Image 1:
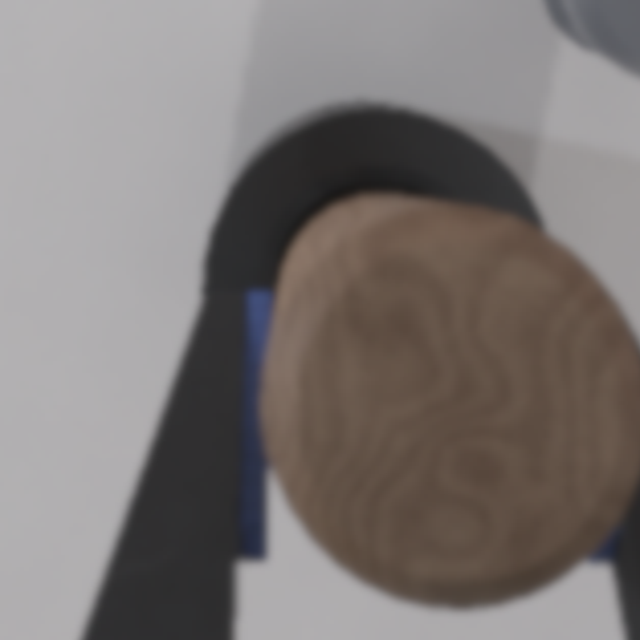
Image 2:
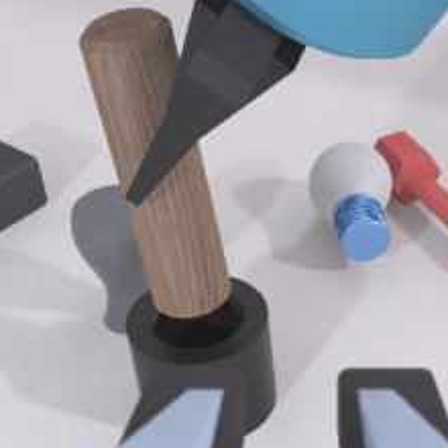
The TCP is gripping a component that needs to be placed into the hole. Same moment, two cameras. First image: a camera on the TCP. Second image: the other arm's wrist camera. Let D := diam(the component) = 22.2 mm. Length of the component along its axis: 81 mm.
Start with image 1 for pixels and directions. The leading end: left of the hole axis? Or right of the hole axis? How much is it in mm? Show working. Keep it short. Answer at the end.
Leading end at [380, 298], hole at [379, 287]
Gap along the axis ≈ 7.1 mm
Pushed straight in, it lands at [376, 288]
Its miss has a component of 2.4 px left
Scale that way ≈ 8.74 px/mm
Offset = 2.4 / 8.74 = 0.3 mm
Answer: Left, 0.3 mm

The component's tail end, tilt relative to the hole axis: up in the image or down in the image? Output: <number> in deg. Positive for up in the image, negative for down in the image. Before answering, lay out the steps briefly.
Leading end at [380, 298]
50 mm back along its center line: [415, 347]
If it were straight, that would be at [420, 404]
The difference has a component of 56.1 px up in the image
At about 13.5 px/mm, that's 56.1 / 13.5 = 4.2 mm
Its tail end leans asin(4.2 / 50) = 5° that way, so its leading end points down in the image
Answer: 5
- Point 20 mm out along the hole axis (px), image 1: [391, 317]
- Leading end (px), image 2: [193, 298]
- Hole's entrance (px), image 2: [196, 317]
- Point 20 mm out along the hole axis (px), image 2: [188, 260]
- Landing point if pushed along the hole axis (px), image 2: [197, 317]
